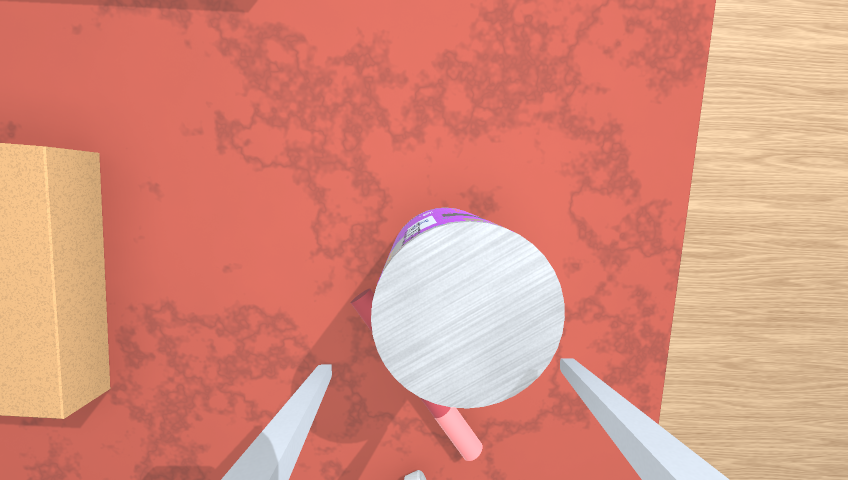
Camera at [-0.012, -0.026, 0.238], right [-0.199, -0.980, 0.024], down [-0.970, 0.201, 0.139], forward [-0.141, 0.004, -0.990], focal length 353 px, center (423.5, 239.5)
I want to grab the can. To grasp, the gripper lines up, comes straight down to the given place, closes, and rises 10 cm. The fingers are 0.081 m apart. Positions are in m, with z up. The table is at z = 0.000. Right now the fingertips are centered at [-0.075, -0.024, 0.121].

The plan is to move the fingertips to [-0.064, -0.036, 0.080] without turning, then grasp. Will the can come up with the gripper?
Yes

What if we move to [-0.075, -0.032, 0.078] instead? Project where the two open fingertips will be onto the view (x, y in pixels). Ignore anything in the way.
[368, 320] and [539, 316]

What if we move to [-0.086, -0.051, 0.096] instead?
[412, 351] and [601, 346]

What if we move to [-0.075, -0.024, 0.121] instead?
[329, 369] and [558, 364]

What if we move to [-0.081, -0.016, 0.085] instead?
[335, 346] and [513, 341]

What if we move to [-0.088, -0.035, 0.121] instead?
[369, 395] and [594, 389]

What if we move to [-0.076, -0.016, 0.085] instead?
[334, 334] and [511, 330]

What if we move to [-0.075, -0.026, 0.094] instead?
[349, 336] and [537, 332]

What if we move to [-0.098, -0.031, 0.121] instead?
[365, 424] and [587, 417]
